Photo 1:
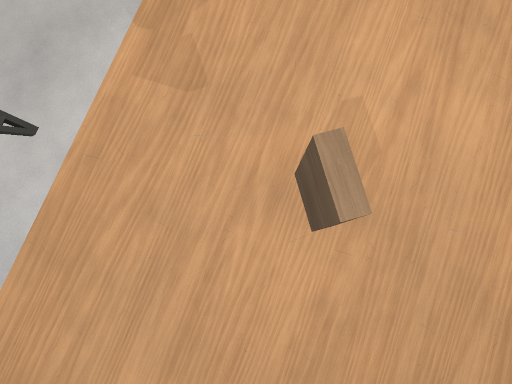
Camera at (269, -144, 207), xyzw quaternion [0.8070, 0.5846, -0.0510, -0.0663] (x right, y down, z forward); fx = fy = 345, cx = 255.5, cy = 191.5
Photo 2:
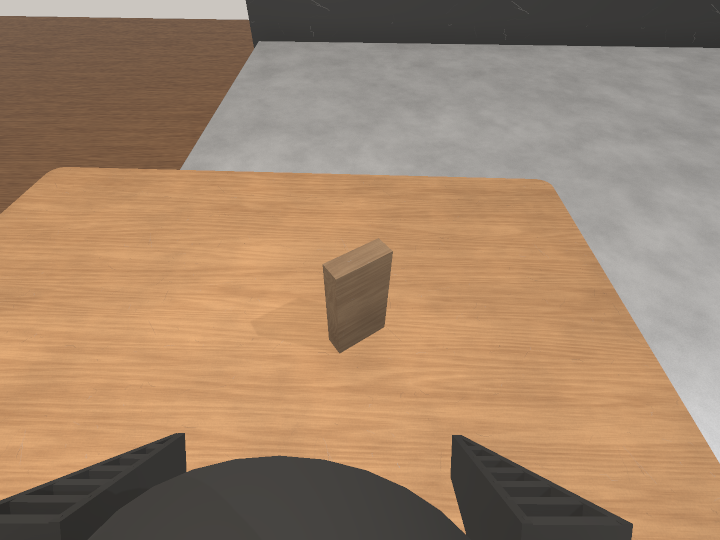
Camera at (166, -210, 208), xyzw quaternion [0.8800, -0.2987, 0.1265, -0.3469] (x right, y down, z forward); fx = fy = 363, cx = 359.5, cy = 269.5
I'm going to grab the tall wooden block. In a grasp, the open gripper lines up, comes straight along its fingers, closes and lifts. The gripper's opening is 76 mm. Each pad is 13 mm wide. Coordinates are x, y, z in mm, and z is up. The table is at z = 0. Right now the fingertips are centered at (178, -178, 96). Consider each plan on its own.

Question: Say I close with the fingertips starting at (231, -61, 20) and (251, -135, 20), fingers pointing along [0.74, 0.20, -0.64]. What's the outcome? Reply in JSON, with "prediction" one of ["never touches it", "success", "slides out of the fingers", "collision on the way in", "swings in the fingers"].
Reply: {"prediction": "success"}

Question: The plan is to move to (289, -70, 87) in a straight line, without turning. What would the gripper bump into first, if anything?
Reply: Nothing

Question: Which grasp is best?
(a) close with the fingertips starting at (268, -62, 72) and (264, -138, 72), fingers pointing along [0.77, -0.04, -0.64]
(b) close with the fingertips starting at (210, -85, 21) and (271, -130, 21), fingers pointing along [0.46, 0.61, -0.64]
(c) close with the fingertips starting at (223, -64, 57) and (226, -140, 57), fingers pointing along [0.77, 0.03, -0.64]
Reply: (a)

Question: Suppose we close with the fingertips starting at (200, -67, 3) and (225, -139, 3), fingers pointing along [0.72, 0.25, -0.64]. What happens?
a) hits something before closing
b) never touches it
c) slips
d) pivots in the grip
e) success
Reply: a
